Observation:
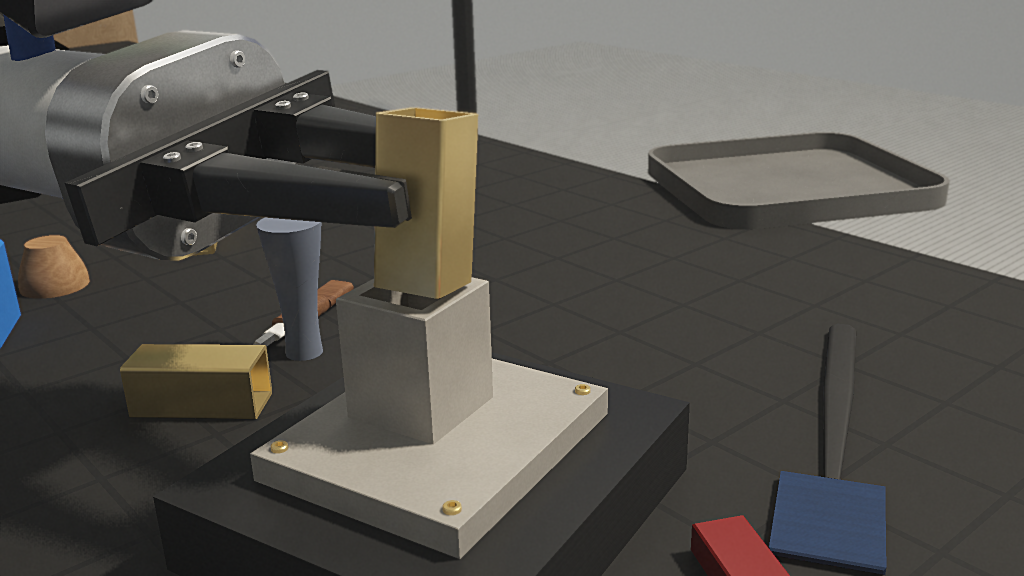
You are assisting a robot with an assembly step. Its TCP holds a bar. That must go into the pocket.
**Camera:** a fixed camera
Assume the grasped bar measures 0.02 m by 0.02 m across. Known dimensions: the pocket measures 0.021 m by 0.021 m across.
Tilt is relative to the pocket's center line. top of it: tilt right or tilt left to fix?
left
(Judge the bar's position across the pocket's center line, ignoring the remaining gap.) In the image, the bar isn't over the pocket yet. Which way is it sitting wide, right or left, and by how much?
Right, 3 mm
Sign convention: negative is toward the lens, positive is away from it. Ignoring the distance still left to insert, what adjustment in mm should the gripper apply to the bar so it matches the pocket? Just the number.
4
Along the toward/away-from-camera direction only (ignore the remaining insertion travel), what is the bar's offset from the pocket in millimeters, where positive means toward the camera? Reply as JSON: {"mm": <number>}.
{"mm": 4}
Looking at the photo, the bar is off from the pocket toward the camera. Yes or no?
Yes
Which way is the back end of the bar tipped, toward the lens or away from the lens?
Away from the lens
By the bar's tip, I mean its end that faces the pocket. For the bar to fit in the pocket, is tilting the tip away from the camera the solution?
Yes
